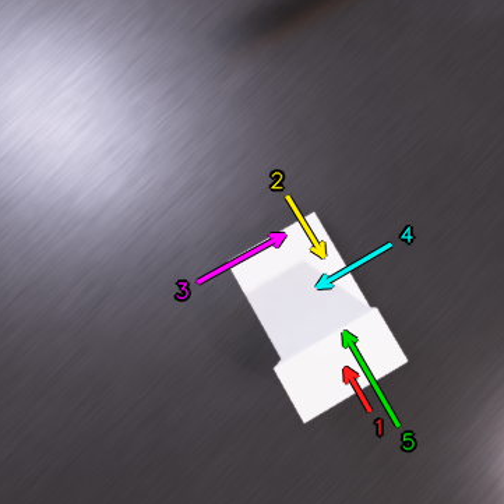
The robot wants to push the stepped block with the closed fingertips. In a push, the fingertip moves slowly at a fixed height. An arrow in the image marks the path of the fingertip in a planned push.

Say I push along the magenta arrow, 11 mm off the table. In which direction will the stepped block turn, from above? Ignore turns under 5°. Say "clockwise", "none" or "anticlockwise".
clockwise
